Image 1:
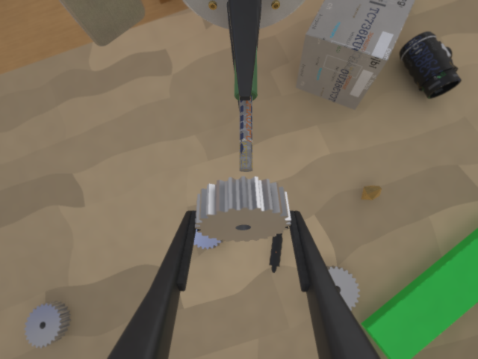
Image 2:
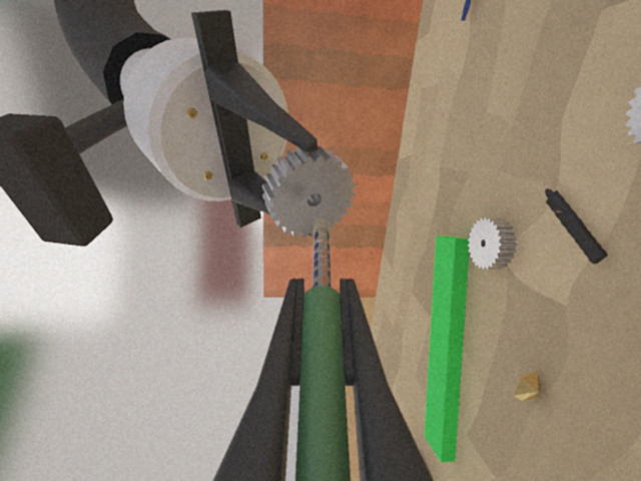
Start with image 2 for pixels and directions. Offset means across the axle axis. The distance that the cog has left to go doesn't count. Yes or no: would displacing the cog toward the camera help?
No

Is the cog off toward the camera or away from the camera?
toward the camera

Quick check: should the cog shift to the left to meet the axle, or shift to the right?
It should shift to the right.

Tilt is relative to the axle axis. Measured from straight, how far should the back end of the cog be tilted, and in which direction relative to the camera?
3°, toward the camera

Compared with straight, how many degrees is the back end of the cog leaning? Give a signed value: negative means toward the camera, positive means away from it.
+3°

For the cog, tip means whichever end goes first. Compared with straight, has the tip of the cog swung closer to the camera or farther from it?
closer

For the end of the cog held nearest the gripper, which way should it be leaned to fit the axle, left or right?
right

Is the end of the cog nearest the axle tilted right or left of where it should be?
right

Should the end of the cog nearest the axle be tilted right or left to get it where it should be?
left
